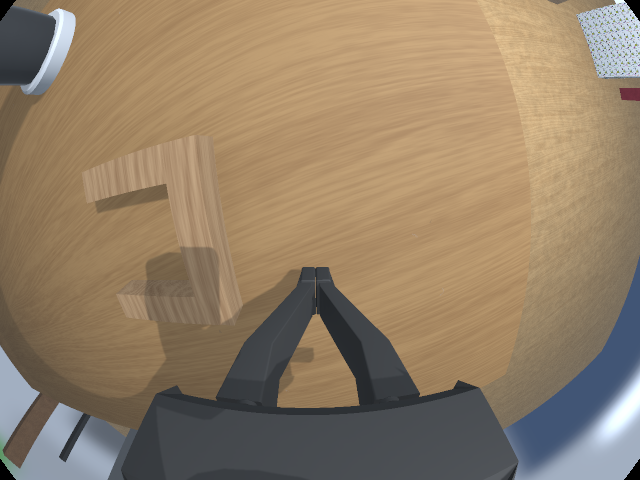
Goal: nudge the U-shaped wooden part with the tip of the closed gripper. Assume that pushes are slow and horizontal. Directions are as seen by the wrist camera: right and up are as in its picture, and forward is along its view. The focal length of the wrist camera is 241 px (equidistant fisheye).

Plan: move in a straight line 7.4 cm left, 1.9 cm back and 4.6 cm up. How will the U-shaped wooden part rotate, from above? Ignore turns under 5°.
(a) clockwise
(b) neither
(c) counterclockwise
c
